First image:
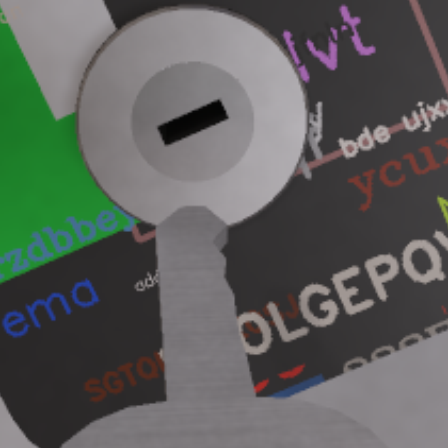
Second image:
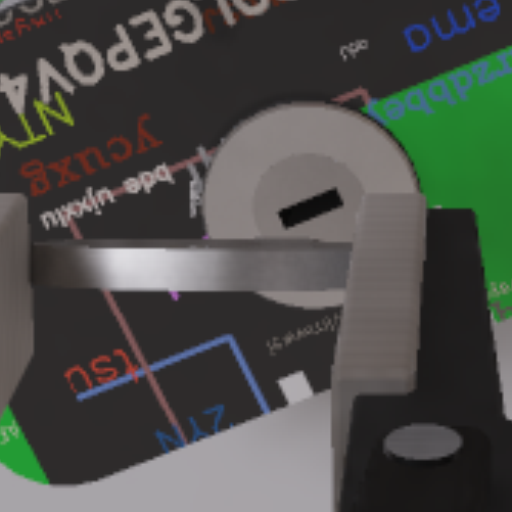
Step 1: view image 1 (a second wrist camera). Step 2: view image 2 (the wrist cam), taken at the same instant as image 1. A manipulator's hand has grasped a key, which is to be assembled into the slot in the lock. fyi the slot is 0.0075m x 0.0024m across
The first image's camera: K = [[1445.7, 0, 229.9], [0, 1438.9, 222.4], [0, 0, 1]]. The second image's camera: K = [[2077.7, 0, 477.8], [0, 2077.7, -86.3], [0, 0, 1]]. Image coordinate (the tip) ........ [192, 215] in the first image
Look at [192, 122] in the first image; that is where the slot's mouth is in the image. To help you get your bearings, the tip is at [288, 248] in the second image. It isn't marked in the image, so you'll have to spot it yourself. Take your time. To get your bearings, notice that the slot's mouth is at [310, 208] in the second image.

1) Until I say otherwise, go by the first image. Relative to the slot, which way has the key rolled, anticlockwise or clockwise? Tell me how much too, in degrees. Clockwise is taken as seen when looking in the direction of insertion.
Clockwise, 23 degrees
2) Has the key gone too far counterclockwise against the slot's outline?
No
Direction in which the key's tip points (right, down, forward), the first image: [-0.08, -0.60, 0.80]
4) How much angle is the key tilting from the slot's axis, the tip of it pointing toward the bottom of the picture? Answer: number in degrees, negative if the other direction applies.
-21
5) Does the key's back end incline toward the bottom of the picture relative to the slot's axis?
Yes
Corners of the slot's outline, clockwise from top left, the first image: [156, 126], [220, 98], [229, 118], [165, 146]
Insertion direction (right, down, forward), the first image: [-0.03, -0.28, 0.96]
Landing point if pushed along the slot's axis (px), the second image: [311, 173]
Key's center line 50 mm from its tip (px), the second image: [178, 267]
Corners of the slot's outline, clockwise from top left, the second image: [276, 211], [335, 187], [344, 205], [285, 229]
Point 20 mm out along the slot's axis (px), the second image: [288, 279]
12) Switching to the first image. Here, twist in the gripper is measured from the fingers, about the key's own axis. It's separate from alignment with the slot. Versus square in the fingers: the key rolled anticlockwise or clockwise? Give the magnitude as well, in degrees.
Clockwise, 1 degree
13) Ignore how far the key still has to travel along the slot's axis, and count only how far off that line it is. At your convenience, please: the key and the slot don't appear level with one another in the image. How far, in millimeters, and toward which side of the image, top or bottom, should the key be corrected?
Toward the top, 4.3 mm
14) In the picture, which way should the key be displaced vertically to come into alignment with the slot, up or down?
Up
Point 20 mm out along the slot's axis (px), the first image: [194, 166]
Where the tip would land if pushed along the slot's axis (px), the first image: [190, 161]
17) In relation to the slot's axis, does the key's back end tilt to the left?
No
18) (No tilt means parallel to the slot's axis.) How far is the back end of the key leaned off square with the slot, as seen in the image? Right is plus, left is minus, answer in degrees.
3°
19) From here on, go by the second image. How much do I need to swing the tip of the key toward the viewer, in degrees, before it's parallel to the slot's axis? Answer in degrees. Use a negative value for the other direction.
19
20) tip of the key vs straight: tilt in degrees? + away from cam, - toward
+19°
